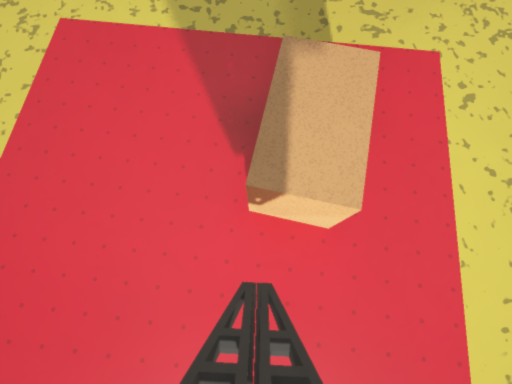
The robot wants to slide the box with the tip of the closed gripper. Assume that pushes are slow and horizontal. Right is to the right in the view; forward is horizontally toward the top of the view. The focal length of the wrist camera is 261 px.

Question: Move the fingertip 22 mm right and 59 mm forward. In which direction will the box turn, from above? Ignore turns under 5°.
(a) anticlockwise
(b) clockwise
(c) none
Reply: c

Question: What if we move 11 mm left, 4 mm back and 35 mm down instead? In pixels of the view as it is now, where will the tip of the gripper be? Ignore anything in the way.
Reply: [237, 289]

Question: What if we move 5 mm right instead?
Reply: [269, 286]

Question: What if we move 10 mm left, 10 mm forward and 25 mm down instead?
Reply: [238, 262]

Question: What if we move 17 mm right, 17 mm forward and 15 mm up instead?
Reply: [300, 243]

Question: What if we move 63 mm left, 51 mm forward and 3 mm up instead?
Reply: [124, 172]

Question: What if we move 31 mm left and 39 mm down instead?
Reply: [202, 281]
